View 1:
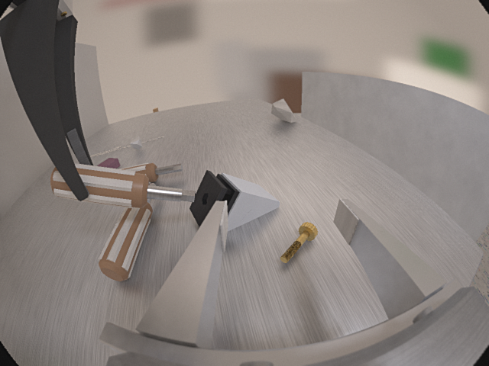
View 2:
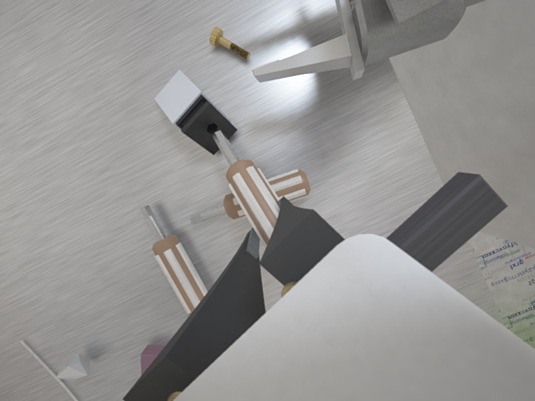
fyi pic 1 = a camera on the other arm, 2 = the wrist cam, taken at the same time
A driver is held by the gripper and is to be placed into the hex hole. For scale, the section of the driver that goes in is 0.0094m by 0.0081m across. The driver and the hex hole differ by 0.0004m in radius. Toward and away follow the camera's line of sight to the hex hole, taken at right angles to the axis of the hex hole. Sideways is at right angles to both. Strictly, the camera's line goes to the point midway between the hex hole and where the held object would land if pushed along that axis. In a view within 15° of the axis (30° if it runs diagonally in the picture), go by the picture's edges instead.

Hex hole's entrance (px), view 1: (205, 198)
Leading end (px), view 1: (194, 196)
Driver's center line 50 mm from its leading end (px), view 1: (125, 189)
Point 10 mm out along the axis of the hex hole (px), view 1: (193, 196)
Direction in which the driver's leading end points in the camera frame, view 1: [0.88, 0.11, 0.45]
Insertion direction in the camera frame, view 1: [0.72, 0.24, 0.65]
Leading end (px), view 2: (217, 134)
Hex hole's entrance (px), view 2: (212, 128)
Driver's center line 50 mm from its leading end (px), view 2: (248, 184)
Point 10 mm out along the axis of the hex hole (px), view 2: (217, 134)
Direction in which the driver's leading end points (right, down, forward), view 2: [-0.51, -0.81, 0.31]
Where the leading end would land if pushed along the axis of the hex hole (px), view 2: (212, 128)
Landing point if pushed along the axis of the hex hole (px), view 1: (205, 198)
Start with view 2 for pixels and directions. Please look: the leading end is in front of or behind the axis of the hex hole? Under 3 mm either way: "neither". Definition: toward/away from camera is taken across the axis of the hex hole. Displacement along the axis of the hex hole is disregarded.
neither
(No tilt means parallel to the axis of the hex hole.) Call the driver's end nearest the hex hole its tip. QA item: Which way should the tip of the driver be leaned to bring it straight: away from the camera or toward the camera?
The tip should be leaned 14° away from the camera.
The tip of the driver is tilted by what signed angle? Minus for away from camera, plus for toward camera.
+14°
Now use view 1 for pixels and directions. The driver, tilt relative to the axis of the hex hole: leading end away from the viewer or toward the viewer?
Toward
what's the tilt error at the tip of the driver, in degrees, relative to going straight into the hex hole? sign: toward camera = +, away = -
+15°
